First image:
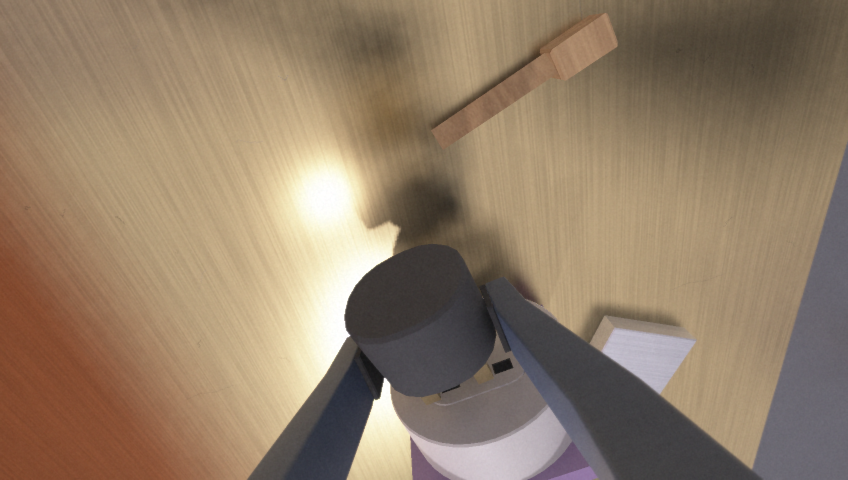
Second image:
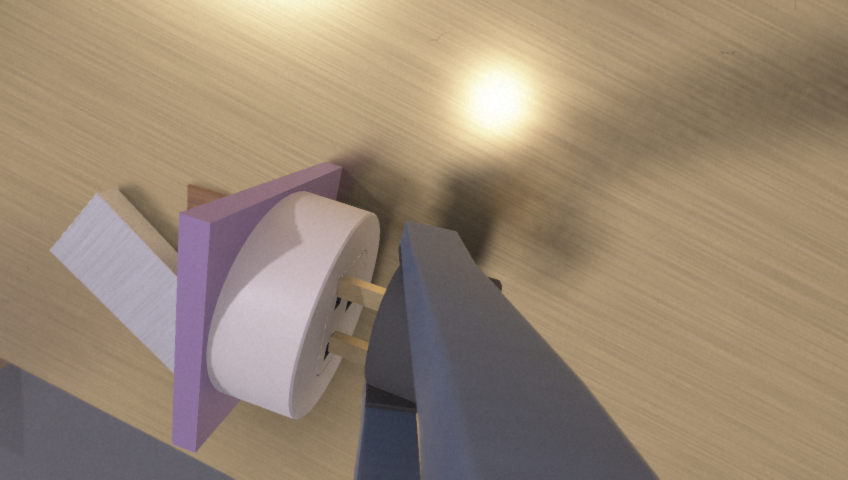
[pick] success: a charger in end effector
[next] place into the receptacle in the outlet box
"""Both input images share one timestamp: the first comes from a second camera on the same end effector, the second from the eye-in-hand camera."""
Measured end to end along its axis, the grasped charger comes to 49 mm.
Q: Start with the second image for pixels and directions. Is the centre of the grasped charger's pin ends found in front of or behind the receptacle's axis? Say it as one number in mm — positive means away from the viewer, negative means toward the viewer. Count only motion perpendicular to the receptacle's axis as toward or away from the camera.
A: -7.7
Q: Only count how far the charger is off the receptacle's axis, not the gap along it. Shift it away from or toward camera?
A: Away
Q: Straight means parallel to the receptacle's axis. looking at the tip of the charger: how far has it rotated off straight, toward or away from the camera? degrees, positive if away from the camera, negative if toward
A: +6°
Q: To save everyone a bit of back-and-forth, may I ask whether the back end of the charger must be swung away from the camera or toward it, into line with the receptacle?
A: Away
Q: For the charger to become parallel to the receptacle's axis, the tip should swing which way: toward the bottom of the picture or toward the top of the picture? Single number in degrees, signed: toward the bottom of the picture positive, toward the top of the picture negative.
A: 1
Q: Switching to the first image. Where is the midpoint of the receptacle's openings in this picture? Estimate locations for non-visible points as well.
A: (471, 358)
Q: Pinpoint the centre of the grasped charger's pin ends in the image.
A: (454, 368)
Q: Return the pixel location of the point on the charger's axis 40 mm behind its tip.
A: (412, 304)
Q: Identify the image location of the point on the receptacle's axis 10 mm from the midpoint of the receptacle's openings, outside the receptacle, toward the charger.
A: (463, 341)
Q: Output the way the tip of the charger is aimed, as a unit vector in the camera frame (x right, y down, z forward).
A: [0.41, 0.74, 0.52]
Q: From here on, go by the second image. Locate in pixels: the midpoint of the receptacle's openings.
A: (343, 310)
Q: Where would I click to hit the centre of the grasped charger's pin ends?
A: (348, 300)
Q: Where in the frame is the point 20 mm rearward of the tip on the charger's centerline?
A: (400, 319)
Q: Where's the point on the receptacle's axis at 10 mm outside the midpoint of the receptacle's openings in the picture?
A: (368, 319)
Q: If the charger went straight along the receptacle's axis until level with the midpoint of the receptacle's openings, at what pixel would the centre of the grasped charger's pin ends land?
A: (343, 299)
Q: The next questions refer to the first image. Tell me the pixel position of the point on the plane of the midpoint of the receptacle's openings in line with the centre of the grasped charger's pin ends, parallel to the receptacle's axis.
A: (456, 371)
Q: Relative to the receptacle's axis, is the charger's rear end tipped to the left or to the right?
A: left
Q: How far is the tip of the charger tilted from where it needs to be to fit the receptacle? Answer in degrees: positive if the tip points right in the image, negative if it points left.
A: +4°
